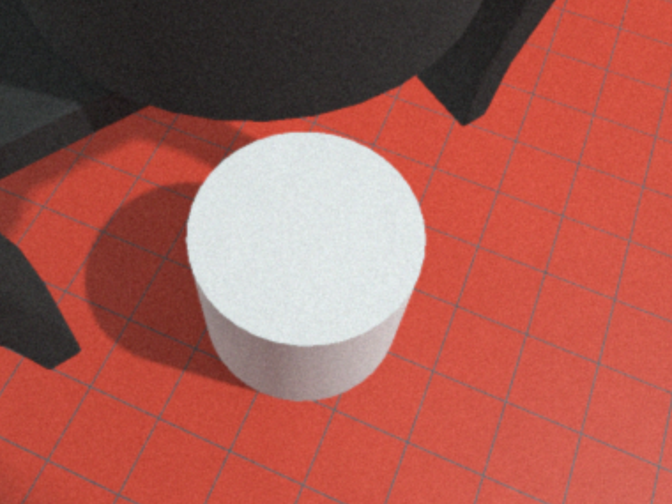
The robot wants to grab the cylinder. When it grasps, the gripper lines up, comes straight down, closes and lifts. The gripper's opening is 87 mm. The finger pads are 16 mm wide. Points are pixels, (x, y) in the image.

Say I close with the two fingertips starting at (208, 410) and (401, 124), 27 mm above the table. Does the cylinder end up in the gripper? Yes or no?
Yes
